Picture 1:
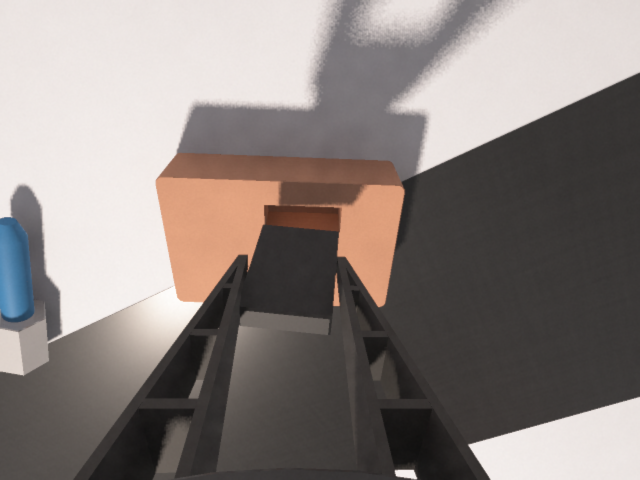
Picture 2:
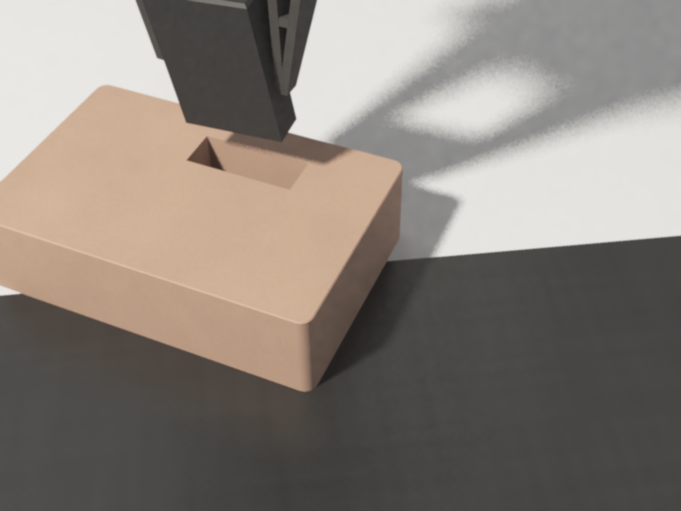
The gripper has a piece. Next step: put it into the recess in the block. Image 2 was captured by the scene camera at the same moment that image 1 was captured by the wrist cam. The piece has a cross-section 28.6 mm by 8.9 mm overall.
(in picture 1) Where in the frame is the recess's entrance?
[302, 218]
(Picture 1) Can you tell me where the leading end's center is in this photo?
[300, 235]
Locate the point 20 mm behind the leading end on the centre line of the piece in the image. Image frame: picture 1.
[293, 272]
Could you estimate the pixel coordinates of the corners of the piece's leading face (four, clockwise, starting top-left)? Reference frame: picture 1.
[265, 224], [337, 231], [335, 246], [266, 240]
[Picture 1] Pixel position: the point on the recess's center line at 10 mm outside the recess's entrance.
[302, 231]
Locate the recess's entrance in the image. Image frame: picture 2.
[247, 162]
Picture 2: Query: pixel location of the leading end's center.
[241, 123]
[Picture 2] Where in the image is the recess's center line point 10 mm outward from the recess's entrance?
[244, 132]
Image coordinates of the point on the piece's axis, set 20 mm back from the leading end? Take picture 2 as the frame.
[223, 62]
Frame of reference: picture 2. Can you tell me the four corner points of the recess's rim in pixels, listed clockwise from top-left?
[206, 135], [308, 163], [289, 189], [186, 160]
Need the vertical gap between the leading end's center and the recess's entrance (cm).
1.31
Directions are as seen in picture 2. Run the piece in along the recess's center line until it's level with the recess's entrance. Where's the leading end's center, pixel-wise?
[245, 162]
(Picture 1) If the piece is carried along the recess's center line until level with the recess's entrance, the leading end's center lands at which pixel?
[301, 219]
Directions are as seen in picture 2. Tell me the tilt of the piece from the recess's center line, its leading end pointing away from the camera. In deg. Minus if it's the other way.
3
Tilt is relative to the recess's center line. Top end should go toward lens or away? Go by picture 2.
away
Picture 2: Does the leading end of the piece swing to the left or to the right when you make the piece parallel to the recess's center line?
left
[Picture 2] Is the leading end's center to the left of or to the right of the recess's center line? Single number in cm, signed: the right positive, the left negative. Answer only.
-0.04
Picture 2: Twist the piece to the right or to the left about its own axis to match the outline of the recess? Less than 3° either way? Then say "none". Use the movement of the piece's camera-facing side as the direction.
none
